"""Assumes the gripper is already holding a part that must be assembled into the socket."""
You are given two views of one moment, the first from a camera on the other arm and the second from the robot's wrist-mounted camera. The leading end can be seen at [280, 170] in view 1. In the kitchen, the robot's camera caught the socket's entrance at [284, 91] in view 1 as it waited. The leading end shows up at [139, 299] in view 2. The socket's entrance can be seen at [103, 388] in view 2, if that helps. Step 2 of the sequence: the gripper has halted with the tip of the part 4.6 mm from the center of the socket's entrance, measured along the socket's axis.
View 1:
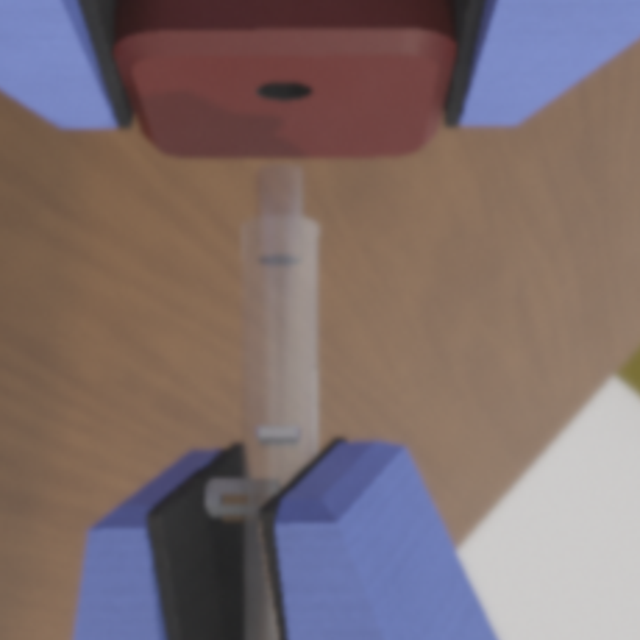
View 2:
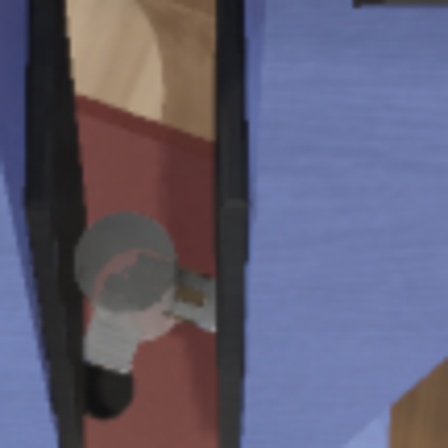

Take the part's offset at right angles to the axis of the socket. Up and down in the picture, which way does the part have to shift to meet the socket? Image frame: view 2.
Down
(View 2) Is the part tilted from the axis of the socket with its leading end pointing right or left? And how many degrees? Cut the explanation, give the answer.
0°
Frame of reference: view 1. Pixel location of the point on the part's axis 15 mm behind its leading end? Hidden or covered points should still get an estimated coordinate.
[280, 347]
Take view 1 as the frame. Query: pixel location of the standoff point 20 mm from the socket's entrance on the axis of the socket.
[284, 337]
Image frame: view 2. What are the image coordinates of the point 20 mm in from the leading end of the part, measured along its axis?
[133, 283]
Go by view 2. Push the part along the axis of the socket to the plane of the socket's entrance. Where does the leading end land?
[141, 302]
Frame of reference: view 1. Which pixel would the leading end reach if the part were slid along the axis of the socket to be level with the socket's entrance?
[280, 118]
